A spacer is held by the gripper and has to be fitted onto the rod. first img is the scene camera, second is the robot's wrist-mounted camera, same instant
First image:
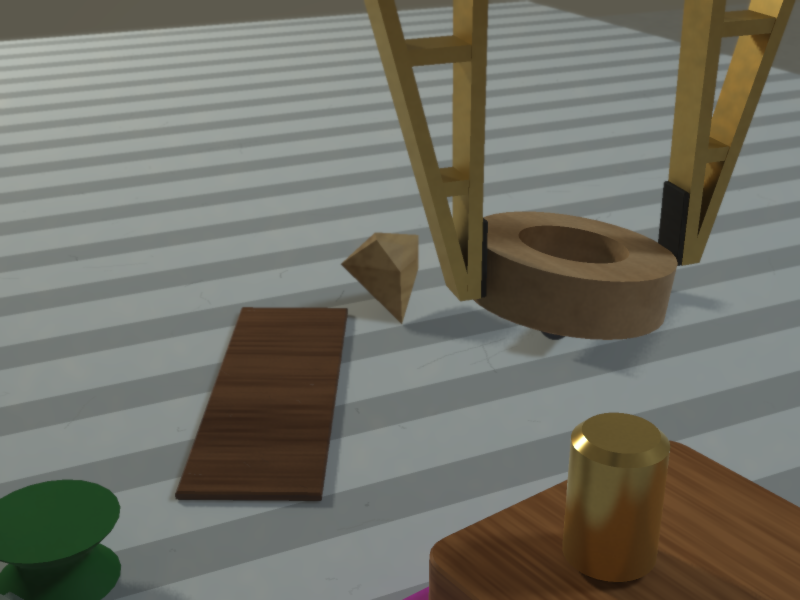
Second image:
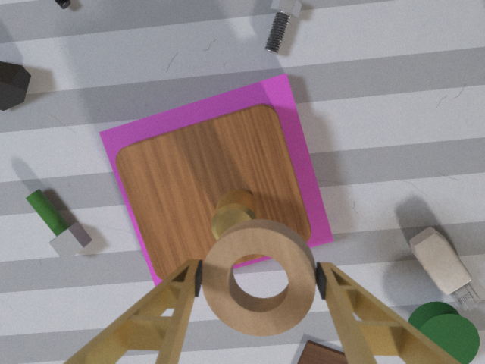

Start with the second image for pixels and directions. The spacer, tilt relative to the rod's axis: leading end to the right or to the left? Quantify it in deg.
Right, 8 degrees

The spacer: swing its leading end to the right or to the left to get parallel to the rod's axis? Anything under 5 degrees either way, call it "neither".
Left

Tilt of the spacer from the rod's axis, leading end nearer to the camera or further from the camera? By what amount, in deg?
Nearer, 1 degree

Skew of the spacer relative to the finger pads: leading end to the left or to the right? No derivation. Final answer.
Right

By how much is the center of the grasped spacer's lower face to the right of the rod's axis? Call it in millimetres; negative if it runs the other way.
11.6

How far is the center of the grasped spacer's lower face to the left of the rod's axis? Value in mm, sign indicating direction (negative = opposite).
-11.6

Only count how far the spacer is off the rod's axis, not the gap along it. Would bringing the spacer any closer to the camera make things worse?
No

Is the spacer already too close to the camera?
No

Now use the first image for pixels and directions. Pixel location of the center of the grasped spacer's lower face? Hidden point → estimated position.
[562, 298]

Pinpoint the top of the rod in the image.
[621, 432]

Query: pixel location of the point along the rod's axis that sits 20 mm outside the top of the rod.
[630, 342]

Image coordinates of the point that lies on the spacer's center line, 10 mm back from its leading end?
[572, 249]

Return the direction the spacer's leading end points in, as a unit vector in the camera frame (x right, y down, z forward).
[-0.13, 0.92, 0.36]

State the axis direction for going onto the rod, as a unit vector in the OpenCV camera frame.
[0.00, 0.91, 0.41]

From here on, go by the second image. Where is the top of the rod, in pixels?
[234, 227]

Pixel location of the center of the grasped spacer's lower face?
[261, 270]

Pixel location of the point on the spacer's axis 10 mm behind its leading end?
[257, 282]

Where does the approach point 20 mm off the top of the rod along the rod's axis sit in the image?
[231, 243]

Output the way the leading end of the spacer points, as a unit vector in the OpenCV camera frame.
[0.17, -0.20, 0.96]

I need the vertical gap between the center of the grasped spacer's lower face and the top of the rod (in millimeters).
27.8 mm

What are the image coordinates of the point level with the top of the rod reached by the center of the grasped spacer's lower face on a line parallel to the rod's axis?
[261, 244]

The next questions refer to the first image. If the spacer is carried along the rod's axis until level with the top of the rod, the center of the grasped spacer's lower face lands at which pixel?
[554, 423]

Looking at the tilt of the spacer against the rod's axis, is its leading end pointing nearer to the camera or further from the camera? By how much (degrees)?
Nearer, 4 degrees

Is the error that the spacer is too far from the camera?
Yes

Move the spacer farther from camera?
No
